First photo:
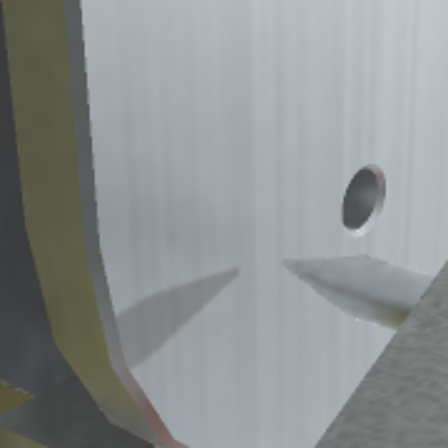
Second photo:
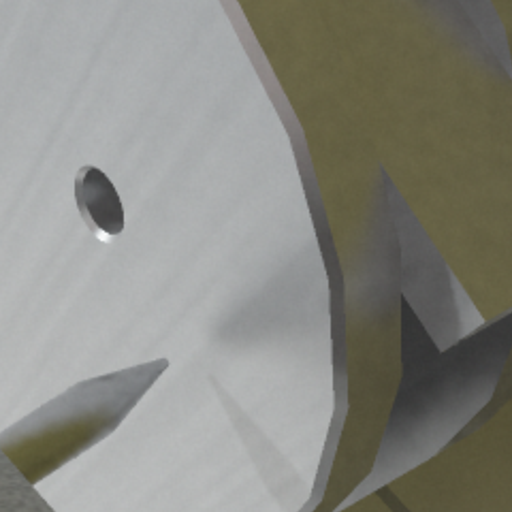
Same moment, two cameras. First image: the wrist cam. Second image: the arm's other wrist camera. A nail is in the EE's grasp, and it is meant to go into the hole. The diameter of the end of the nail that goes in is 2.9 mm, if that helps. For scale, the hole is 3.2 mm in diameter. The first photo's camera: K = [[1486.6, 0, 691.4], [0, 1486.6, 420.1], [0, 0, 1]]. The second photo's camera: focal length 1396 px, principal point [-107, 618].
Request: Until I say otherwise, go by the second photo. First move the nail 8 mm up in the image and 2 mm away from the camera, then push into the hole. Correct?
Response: No. Swing the nail's rear end 4.6° up in the image and 3.6° towards the camera, pivoting on its leading end. Then make that move, and push it straight in.
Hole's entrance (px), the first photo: [364, 201]
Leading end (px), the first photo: [285, 263]
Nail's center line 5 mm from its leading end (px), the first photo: [372, 290]
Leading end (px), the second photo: [166, 361]
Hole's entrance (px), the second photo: [98, 204]
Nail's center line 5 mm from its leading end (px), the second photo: [81, 416]
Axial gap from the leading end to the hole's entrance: 1 mm
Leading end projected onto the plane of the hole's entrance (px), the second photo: [189, 348]
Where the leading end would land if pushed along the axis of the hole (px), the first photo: [260, 254]
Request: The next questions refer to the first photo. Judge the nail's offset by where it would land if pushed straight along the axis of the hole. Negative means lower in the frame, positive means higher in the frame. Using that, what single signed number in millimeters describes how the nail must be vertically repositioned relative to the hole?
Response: +4 mm
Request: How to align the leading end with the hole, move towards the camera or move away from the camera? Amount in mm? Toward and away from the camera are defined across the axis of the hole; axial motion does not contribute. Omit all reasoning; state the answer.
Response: 7 mm away
